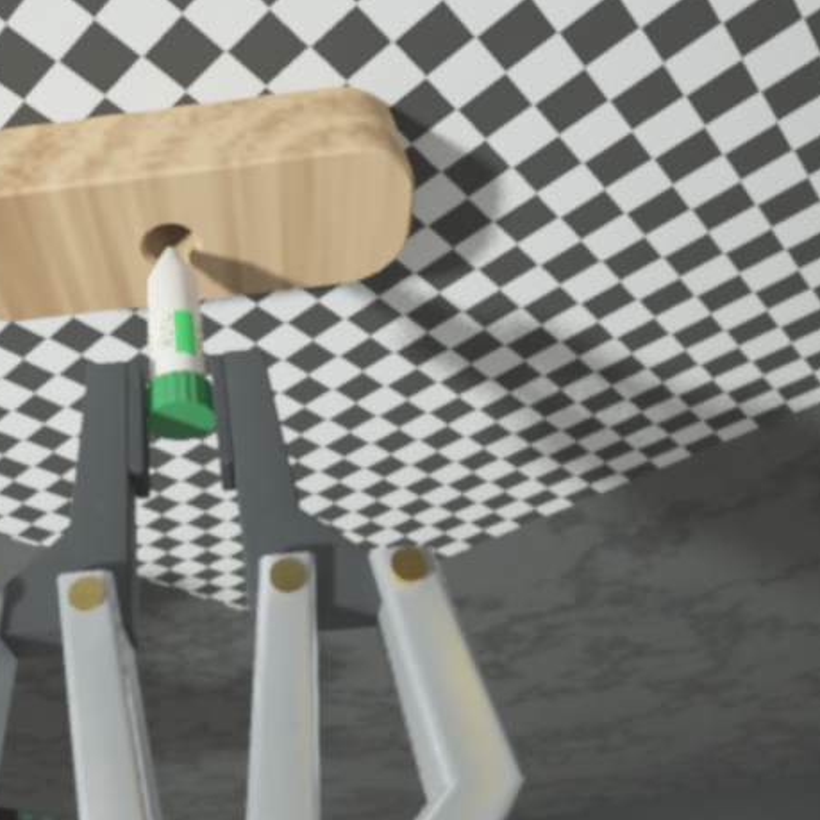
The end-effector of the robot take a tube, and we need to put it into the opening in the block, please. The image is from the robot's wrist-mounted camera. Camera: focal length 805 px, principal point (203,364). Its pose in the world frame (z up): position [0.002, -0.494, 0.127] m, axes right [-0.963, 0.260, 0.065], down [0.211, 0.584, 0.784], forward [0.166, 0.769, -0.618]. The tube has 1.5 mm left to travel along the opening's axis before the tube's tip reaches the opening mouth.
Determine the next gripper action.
It's lined up and straight, so push it straight in.

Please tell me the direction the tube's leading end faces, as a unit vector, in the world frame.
[0.00, 0.01, -1.00]

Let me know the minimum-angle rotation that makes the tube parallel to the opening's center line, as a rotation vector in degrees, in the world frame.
[0, 0, 0]

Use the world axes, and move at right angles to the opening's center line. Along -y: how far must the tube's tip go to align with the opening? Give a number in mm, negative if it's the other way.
0

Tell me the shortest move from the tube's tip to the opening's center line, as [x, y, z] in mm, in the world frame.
[0.0, 0.1, 0.0]

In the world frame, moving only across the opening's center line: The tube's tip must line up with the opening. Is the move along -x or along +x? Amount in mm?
0 mm
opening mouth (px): (170,246)
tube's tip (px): (171,251)
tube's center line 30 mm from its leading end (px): (178,381)
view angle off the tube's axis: 43°
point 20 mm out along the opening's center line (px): (175,328)
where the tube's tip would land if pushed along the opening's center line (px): (170,246)
